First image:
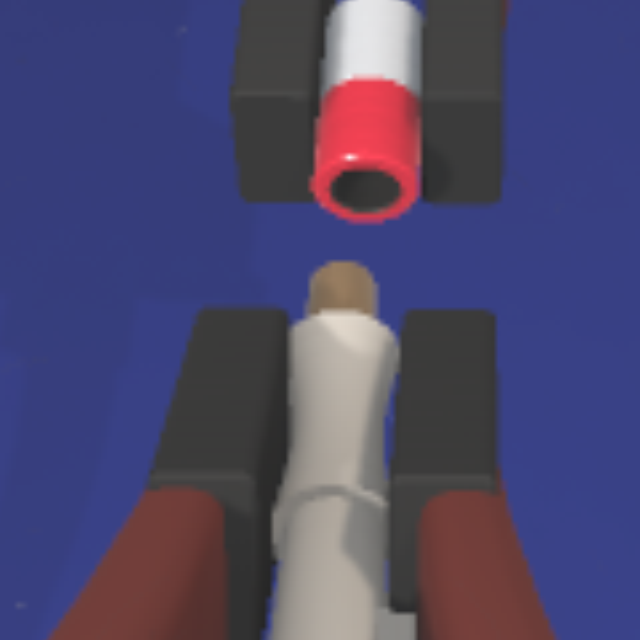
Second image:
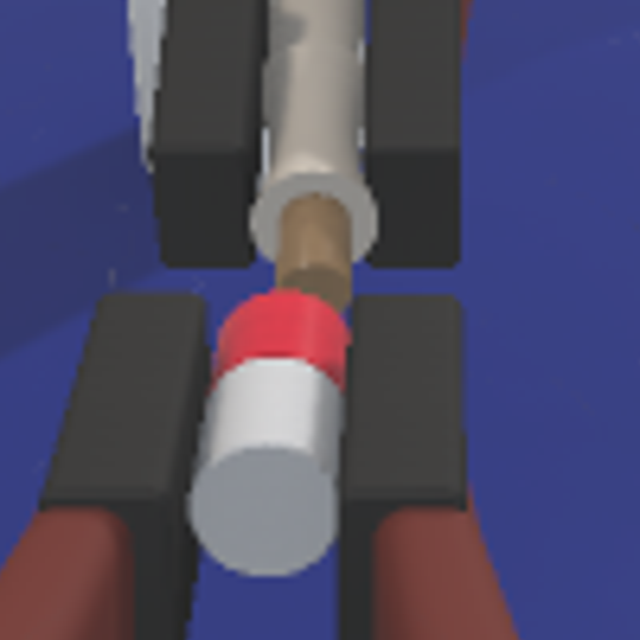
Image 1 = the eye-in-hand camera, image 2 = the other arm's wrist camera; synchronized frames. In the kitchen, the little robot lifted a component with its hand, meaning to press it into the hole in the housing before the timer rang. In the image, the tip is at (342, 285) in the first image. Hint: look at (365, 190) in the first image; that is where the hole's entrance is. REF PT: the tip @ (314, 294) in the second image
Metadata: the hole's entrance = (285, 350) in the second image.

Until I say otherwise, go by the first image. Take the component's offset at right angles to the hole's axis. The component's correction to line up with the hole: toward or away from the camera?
Toward
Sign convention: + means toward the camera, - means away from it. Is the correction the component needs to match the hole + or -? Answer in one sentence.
The correction is +.
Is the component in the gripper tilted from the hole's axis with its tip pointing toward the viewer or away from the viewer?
away
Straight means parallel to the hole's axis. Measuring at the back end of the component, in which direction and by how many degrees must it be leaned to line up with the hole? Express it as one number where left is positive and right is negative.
+2°
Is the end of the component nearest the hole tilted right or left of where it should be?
left
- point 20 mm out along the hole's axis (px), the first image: (355, 351)
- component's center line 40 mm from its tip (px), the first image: (331, 612)
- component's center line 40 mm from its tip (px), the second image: (315, 44)
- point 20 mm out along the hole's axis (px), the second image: (298, 242)
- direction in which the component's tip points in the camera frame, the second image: [0.05, 0.44, -0.90]
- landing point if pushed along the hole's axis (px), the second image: (307, 359)
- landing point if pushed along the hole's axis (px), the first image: (348, 195)
